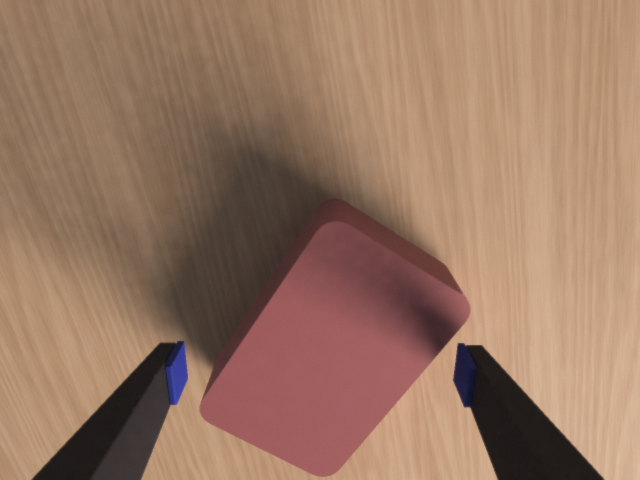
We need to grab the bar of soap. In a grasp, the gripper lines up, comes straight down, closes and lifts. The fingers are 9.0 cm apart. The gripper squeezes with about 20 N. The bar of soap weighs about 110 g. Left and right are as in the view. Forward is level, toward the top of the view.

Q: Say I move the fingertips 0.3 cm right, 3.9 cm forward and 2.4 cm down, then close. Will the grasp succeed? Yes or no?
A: No

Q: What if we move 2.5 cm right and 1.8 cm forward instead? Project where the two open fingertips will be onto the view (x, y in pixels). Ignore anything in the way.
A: (257, 311) and (536, 313)

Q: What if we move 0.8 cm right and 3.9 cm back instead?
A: (218, 450) and (466, 452)

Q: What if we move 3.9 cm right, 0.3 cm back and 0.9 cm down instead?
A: (302, 352) and (556, 354)
